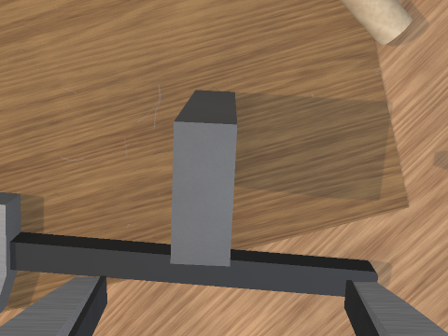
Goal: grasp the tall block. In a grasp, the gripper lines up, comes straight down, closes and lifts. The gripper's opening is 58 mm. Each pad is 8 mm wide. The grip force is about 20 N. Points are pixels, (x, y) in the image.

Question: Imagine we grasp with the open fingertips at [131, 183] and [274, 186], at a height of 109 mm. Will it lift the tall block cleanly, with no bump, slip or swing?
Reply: Yes.
